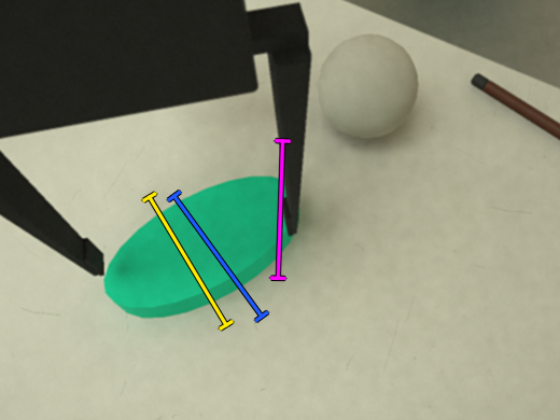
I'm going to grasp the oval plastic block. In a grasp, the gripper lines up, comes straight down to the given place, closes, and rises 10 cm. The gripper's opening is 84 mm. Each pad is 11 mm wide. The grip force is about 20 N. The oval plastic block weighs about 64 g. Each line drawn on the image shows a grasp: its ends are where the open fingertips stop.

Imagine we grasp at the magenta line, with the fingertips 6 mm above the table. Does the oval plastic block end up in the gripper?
No.
